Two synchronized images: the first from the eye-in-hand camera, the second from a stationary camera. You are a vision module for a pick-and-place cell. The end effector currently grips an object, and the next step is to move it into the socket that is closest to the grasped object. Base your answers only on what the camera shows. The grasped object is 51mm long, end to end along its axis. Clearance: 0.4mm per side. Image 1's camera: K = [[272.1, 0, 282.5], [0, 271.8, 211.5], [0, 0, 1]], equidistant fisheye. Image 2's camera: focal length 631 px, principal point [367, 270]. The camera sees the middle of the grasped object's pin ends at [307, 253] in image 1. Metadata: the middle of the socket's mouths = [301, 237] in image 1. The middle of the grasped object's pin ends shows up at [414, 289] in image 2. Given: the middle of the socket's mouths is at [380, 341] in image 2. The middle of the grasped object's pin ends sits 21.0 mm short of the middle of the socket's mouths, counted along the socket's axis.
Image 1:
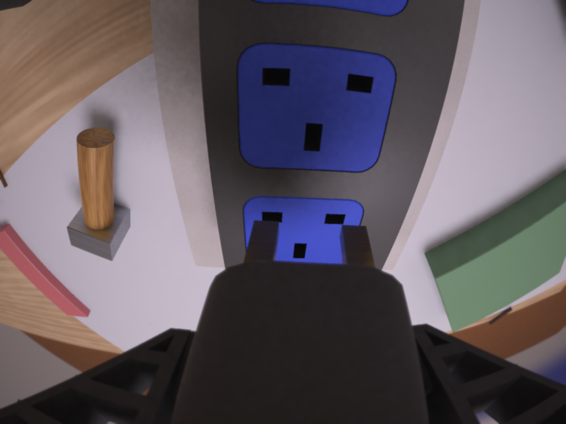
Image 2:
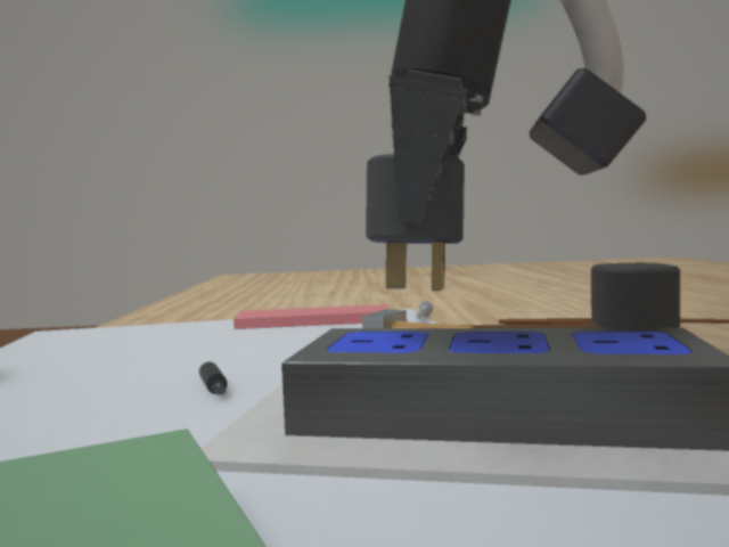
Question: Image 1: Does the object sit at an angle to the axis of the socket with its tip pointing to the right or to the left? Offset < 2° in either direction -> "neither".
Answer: right
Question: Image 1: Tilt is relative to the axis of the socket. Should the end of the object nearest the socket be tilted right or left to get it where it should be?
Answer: left
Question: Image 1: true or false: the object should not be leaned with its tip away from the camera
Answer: true
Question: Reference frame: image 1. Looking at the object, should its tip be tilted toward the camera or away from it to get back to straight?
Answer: toward
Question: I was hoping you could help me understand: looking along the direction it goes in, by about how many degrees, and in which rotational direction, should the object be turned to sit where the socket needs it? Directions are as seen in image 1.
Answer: 2° clockwise
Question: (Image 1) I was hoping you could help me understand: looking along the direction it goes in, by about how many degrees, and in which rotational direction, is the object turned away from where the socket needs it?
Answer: 2° counterclockwise
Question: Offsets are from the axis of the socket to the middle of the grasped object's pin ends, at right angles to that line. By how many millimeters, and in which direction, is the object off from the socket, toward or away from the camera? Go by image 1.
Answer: 14.6 mm toward the camera
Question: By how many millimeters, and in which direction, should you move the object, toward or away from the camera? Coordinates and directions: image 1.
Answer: 14.6 mm away from the camera
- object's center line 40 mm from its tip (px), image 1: [301, 400]
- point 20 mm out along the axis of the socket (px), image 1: [304, 281]
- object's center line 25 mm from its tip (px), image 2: [415, 226]
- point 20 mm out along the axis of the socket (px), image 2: [378, 292]
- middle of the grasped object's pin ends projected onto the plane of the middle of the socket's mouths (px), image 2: [416, 341]
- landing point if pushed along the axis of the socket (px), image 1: [303, 206]
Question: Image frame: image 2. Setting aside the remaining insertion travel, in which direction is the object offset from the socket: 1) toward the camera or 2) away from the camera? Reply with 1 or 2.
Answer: 1
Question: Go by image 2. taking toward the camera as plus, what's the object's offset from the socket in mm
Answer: +1.8 mm
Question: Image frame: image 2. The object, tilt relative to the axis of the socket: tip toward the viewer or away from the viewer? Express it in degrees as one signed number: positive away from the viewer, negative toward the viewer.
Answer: -4
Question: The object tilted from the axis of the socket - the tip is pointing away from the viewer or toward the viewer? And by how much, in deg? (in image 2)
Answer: toward, 4°
